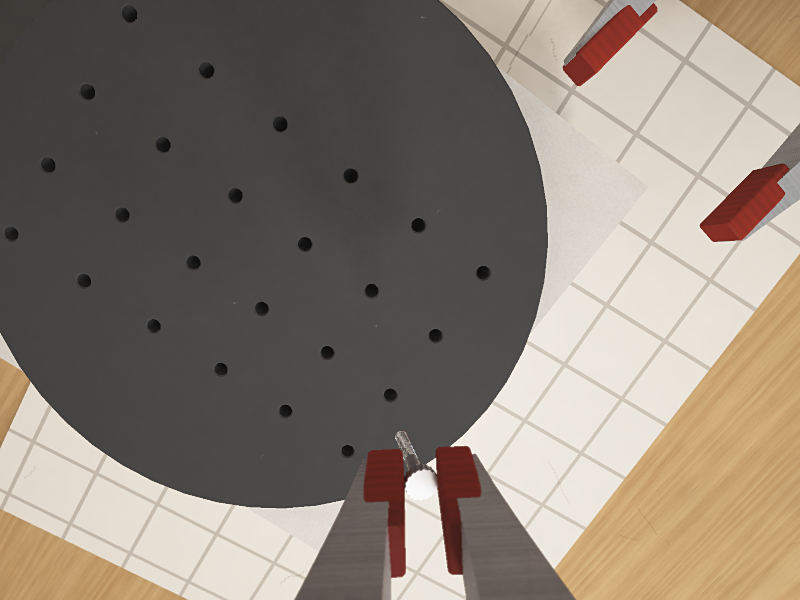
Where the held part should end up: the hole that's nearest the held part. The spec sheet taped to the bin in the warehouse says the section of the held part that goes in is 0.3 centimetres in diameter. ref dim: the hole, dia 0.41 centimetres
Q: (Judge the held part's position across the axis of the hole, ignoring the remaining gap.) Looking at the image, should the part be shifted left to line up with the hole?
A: Yes

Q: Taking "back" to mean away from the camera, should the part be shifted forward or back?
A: back

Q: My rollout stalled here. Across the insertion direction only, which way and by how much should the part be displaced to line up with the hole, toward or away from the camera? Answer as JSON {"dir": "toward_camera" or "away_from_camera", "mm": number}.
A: {"dir": "away_from_camera", "mm": 1.7}

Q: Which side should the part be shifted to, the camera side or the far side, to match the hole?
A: The far side, 1.7 mm.

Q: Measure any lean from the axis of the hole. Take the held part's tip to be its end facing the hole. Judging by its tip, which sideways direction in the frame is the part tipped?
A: Left

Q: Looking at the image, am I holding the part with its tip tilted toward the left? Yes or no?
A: Yes

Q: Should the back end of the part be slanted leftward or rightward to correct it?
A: It should be slanted leftward.
